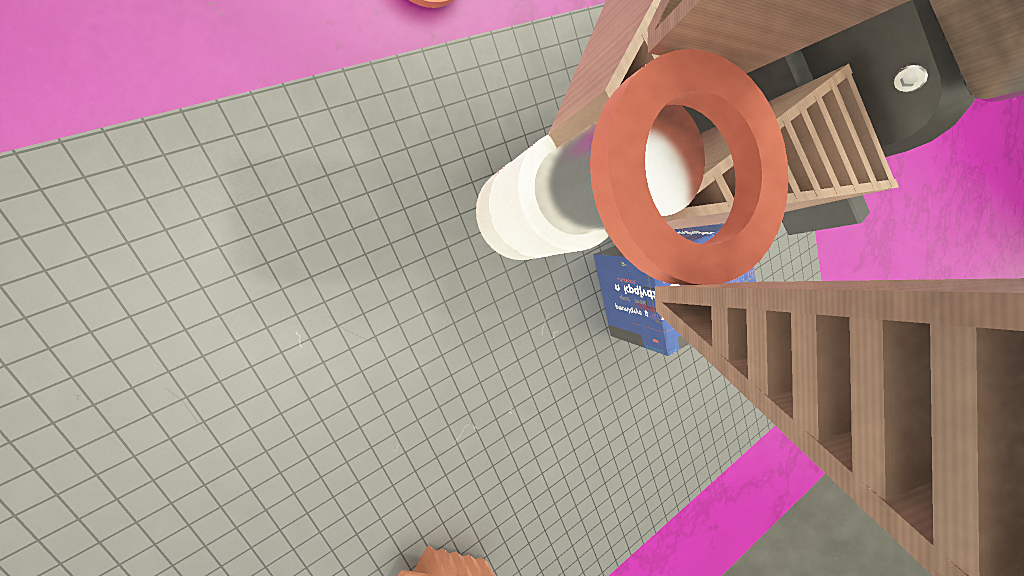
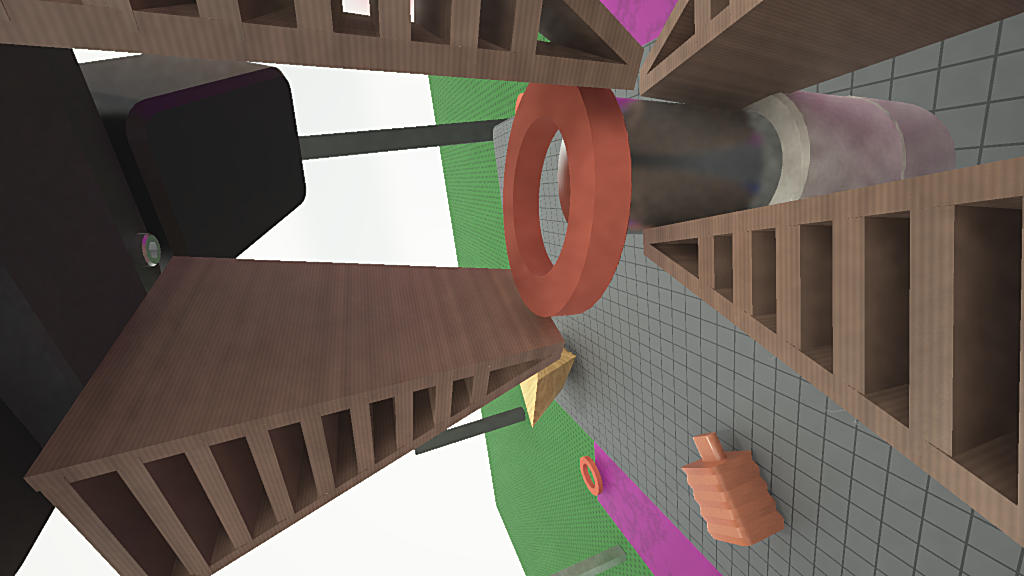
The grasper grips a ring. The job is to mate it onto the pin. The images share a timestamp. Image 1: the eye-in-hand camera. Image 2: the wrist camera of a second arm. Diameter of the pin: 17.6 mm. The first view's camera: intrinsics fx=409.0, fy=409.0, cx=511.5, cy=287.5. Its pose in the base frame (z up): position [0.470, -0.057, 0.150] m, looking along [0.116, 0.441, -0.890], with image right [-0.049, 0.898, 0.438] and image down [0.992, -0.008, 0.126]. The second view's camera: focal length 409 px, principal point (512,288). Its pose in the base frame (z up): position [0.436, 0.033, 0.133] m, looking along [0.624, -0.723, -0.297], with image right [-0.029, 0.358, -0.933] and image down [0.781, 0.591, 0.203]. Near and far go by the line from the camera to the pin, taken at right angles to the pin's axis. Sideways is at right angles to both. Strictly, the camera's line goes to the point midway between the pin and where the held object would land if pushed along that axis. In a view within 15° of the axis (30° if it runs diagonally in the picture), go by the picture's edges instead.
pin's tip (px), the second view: (584,168)
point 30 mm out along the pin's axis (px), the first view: (933,35)
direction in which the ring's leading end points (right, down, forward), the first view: [-0.36, -0.01, 0.93]
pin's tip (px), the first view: (658,154)
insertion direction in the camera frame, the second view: [0.95, -0.05, 0.30]
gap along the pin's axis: 2.6 mm
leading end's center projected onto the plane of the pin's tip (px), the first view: (669,181)
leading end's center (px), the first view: (683,176)
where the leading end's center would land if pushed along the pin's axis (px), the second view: (584,200)
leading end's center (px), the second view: (566,199)
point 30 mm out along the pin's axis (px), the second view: (340,158)

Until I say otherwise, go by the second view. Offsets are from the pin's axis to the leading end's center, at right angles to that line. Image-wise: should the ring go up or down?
Up

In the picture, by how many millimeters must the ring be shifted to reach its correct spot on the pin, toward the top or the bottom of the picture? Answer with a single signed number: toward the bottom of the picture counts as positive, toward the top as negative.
-4.1 mm
